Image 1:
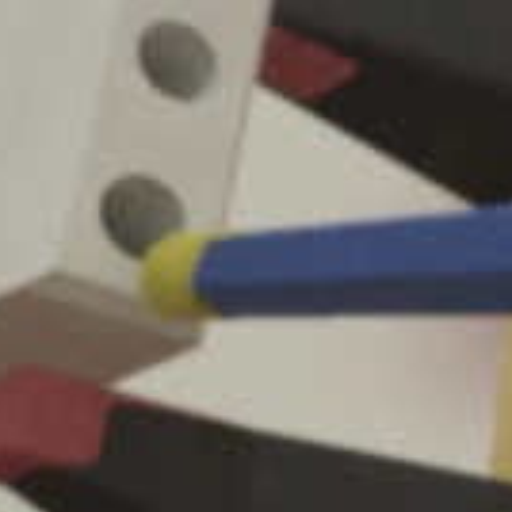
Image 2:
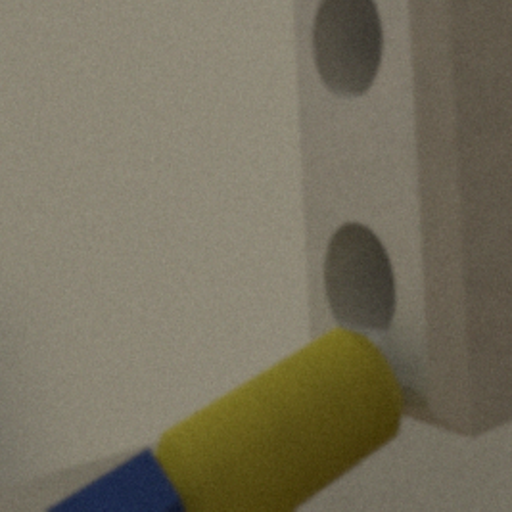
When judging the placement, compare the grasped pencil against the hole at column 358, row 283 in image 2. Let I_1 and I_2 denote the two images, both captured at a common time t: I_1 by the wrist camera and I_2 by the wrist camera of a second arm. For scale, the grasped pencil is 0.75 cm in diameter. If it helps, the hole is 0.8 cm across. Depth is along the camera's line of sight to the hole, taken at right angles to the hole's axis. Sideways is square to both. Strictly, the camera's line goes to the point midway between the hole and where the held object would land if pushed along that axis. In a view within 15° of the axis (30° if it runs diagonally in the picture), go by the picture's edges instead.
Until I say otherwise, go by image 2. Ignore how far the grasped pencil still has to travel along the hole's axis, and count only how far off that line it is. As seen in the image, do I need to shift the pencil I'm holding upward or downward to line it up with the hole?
upward
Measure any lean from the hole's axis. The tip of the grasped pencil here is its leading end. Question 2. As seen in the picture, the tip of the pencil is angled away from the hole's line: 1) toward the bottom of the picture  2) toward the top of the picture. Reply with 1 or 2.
2
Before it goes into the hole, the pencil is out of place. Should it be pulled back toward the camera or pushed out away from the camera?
Pushed out
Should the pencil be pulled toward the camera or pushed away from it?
pushed
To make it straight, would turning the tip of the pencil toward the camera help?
No
